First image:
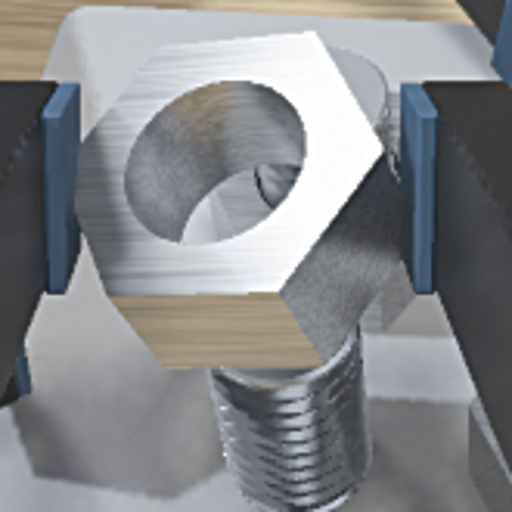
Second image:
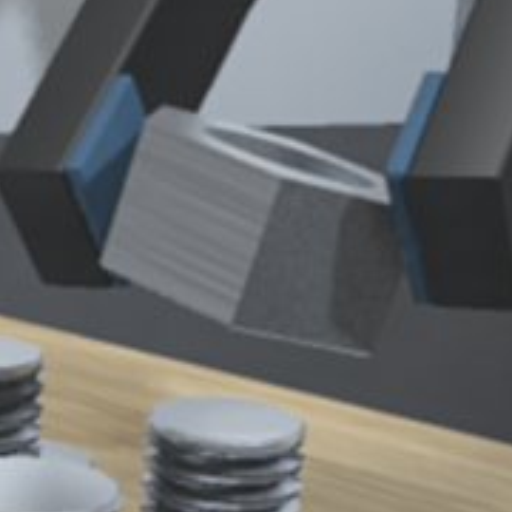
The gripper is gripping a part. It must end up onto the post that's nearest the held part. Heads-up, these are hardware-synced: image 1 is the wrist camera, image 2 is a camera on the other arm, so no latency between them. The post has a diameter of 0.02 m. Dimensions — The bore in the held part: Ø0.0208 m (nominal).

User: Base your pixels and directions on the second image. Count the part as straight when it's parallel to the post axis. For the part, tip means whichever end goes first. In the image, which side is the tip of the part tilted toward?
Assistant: Left

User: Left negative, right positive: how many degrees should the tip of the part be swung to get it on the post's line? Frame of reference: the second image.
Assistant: 14°
